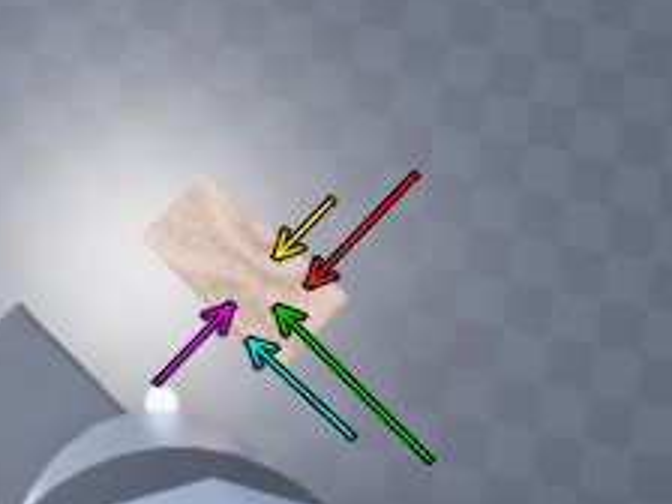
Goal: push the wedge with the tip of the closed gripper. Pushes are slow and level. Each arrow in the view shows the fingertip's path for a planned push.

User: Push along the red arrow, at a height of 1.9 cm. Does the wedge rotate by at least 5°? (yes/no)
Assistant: yes
